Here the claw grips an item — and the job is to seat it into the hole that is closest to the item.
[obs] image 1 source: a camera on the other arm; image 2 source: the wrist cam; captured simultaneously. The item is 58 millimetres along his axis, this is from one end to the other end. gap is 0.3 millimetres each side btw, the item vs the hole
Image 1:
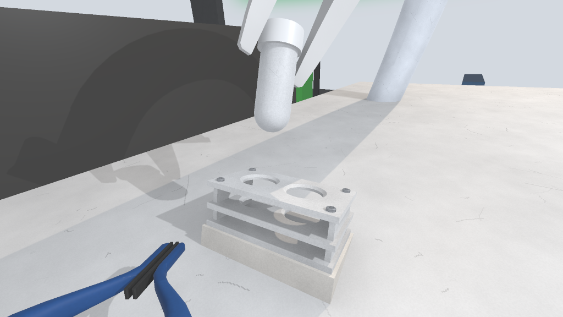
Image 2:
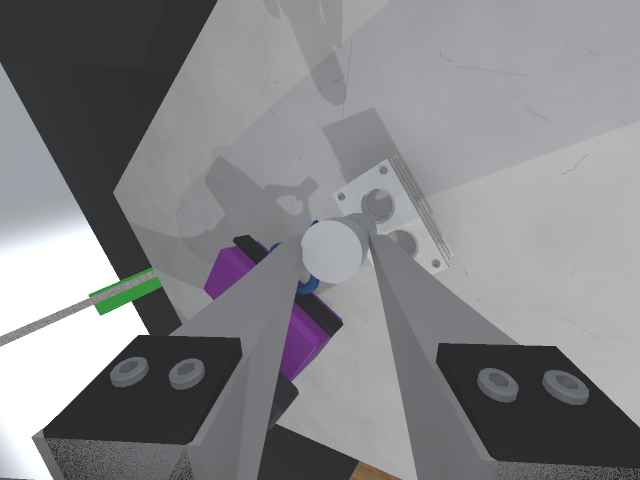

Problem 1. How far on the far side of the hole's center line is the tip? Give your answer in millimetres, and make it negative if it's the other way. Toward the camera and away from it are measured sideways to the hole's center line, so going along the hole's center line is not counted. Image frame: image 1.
-7

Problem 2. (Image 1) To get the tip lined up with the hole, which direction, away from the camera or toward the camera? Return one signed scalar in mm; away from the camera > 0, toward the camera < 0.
7

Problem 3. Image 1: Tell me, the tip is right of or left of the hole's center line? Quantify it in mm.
right, 4 mm

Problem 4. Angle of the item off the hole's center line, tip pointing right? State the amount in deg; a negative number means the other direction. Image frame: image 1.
-3

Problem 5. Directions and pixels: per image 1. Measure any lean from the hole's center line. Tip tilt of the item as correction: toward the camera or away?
As correction, the tip should be tilted 7° away from the camera.
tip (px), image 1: (270, 131)
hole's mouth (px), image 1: (260, 179)
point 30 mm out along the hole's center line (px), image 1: (263, 133)
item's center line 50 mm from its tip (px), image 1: (280, 44)
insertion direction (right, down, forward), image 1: [-0.08, 0.98, 0.20]
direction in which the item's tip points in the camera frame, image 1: [-0.12, 0.99, 0.08]
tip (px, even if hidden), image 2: (361, 229)
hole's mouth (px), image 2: (375, 205)
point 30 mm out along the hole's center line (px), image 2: (362, 214)
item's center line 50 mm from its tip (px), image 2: (336, 248)
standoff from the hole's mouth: 32 mm
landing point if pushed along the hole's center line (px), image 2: (375, 218)
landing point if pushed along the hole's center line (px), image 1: (266, 183)

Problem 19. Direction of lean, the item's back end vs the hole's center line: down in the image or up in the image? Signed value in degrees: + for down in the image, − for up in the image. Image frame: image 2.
-5
